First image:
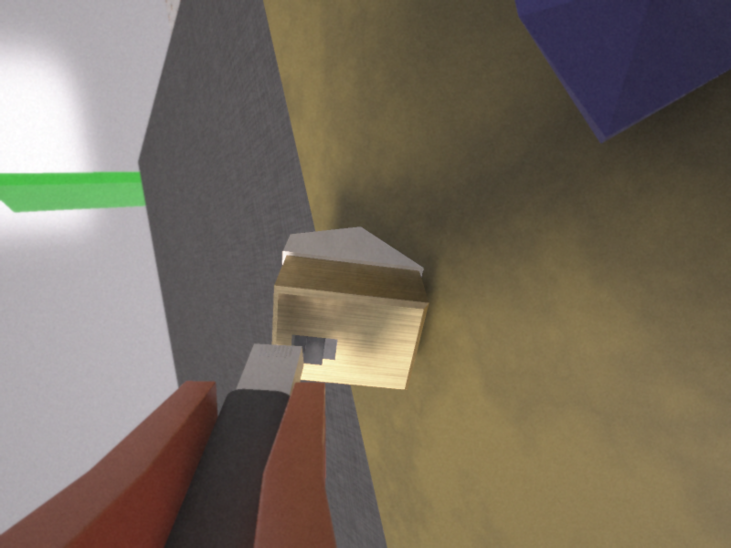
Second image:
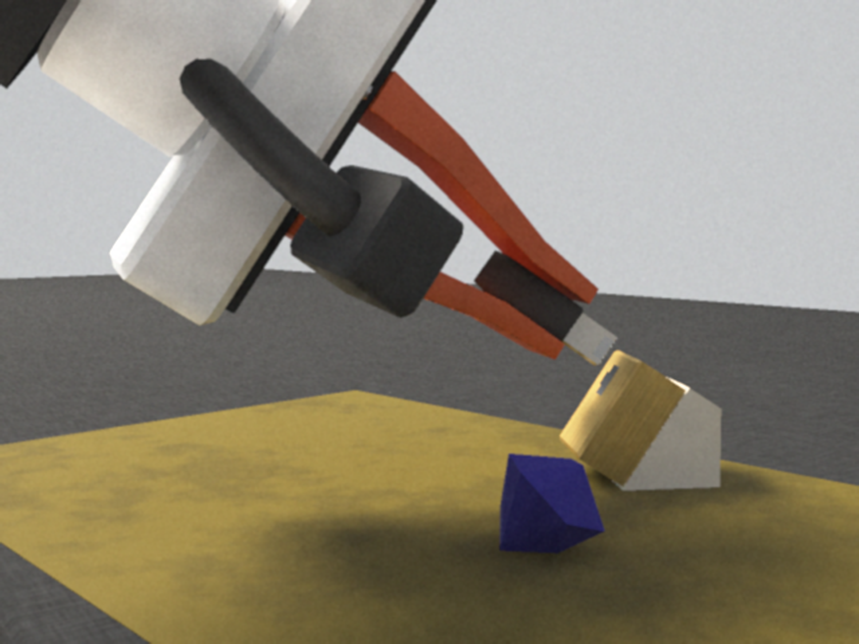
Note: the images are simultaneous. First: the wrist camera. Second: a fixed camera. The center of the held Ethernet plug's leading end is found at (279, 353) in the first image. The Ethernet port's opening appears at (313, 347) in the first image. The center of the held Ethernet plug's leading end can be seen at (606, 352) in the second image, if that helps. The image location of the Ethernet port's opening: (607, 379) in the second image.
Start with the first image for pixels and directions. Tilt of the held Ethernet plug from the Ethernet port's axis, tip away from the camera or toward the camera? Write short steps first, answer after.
If it were straight, the held Ethernet plug would be seen about 40° from end-on
It's seen about 49° from end-on
Its rear end leans 49 - 40 = 9° away from the camera, so its tip points toward the camera
So: toward
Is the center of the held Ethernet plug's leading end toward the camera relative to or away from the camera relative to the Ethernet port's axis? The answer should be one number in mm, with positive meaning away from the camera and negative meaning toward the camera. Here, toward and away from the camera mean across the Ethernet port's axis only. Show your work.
The first image: tip at (279, 353), Ethernet port at (313, 347)
The second image: tip at (606, 352), Ethernet port at (607, 379)
Let g be the gap along the axis, d the offset away from the first image's camera, and s the offset to the right in the first image
s ≈ -8.1 mm
In the first image it looks 2.7 mm out along the axis: 0.62 g + 0.79 d + 0.05 s = 2.7
In the second image it looks 5.5 mm out along the axis: 0.95 g + 0.3 d + 0.03 s = 5.5
Solving: g = 6.4 mm, d = -1.1 mm
So: -1.1
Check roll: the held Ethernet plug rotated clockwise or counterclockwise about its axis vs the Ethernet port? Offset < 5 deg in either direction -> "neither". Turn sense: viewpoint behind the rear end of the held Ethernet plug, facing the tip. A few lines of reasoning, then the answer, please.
Across its tip, its midline runs from (256, 352) to (303, 355)
Matched to the Ethernet port, that would run from (256, 350) to (303, 357)
So it's rolled about 7° counterclockwise
So: counterclockwise
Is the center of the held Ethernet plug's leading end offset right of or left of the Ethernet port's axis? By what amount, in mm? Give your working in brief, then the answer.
Tip at (279, 353), Ethernet port at (313, 347)
Gap along the axis ≈ 6.4 mm
Pushed straight in, it lands at (284, 338)
Its miss has a component of 31.1 px left
Scale that way ≈ 3.85 px/mm
Offset = 31.1 / 3.85 = 8.1 mm
So: 8.1 mm left
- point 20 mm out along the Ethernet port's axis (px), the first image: (304, 404)
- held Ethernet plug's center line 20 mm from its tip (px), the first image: (256, 426)
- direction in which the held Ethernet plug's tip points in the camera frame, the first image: [0.06, -0.58, 0.81]
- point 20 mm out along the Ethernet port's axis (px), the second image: (560, 349)
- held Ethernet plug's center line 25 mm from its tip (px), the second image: (547, 310)
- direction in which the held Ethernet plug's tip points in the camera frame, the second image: [0.81, 0.58, -0.03]
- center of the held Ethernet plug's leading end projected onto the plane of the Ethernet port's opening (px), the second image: (621, 361)
